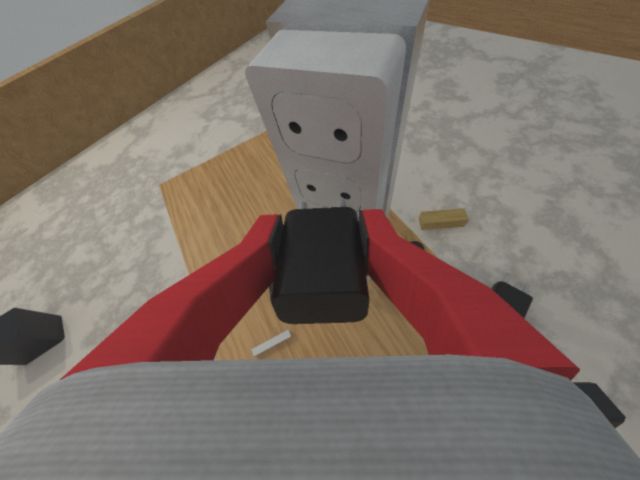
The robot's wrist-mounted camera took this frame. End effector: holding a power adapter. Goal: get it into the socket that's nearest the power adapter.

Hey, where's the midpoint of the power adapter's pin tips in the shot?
(322, 203)

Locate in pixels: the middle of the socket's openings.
(328, 191)

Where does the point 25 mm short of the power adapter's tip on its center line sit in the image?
(321, 239)

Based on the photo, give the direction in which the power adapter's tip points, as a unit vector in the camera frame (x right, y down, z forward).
[0.00, -0.72, 0.70]

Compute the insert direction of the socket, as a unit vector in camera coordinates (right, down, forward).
[0.36, -0.84, 0.39]

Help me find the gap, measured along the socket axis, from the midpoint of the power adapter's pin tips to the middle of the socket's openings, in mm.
8 mm

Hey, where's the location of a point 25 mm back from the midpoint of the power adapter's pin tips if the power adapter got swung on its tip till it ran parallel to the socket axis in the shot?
(302, 245)

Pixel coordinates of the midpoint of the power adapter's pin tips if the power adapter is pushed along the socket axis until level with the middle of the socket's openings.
(327, 191)

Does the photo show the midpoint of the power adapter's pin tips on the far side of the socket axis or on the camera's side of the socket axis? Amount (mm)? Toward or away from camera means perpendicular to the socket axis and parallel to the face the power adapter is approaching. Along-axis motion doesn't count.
0 mm

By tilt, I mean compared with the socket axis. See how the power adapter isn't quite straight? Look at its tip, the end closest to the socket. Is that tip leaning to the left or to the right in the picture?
Left

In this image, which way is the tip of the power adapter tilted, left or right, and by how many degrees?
Left, 15 degrees

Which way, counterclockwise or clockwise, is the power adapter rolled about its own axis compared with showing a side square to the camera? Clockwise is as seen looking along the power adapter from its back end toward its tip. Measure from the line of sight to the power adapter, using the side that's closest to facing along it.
counterclockwise

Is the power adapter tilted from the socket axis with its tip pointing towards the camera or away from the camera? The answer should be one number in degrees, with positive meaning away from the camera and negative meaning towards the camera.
25

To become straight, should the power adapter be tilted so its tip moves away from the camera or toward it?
It should be tilted so its tip moves toward the camera.
